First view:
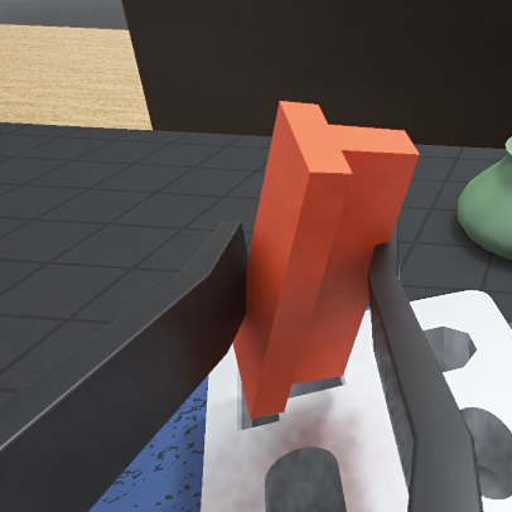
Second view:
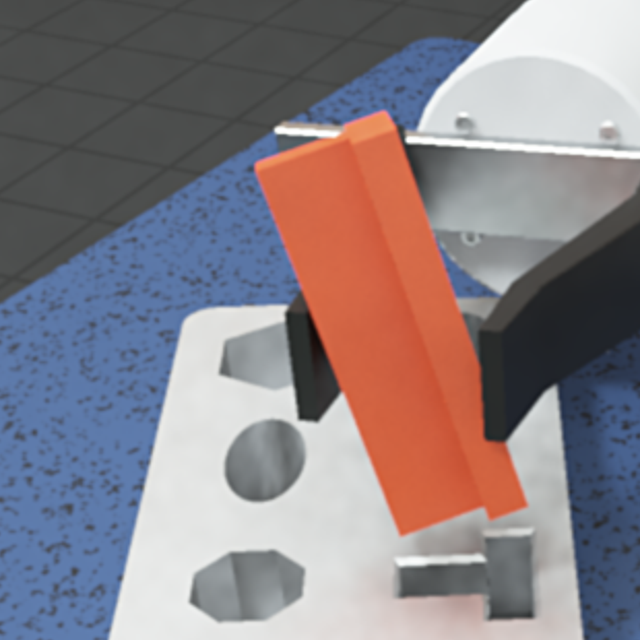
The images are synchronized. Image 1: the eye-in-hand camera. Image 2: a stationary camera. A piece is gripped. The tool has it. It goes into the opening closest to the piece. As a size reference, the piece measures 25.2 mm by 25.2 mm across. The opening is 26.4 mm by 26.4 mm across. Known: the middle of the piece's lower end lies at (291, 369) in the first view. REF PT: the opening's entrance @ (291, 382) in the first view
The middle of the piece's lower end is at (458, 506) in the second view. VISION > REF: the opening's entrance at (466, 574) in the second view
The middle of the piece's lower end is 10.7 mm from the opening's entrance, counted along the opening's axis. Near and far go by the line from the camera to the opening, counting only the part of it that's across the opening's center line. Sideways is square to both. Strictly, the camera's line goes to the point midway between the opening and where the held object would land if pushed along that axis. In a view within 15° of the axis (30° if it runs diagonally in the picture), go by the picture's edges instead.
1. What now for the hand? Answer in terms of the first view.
Tilt the piece's upper end 15° left and 15° to the far side, pivoting on its tip. Twist it 9° clockwise, as seen from its upper end. Move the piece 1 mm left and 8 mm to the far side. Then guide it straight in.
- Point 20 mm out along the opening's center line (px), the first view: (281, 324)
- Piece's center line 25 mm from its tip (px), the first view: (310, 303)
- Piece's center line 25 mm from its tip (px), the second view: (415, 391)
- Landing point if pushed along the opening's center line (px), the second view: (461, 549)
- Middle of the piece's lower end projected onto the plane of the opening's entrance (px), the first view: (296, 400)
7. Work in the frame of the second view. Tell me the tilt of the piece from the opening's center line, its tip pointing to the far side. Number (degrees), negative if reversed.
-15
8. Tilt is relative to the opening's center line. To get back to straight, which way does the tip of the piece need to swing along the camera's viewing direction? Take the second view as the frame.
Away from the camera
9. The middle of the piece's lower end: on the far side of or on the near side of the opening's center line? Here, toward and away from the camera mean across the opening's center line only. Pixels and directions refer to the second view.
Far side
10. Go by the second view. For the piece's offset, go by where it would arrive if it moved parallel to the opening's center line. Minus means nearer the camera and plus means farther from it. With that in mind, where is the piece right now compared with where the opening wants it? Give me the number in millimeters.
+8 mm
